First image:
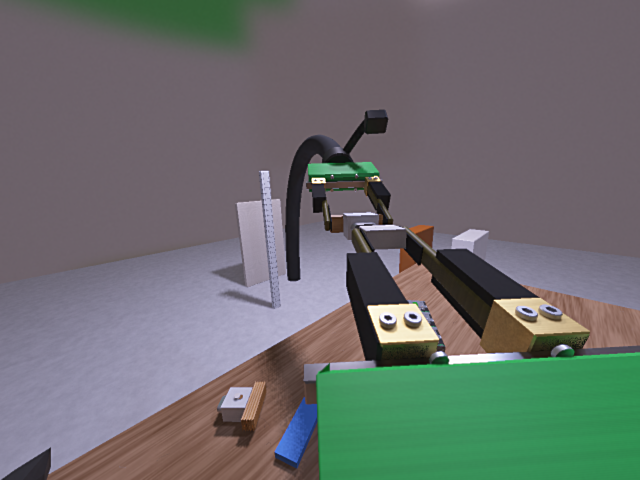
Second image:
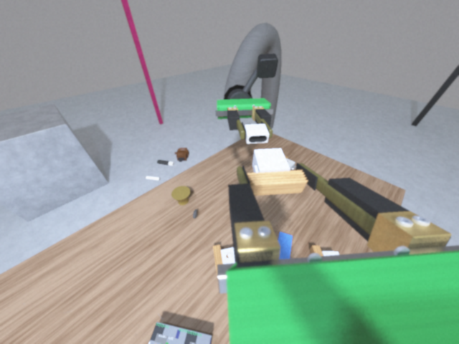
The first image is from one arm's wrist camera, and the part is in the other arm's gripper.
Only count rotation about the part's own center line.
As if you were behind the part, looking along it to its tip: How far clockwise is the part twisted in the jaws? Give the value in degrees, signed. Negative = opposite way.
0.0
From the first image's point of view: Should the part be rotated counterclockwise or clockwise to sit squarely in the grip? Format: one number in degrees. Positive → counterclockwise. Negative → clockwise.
0.0
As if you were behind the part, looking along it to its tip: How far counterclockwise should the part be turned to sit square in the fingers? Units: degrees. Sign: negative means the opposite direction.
0.0
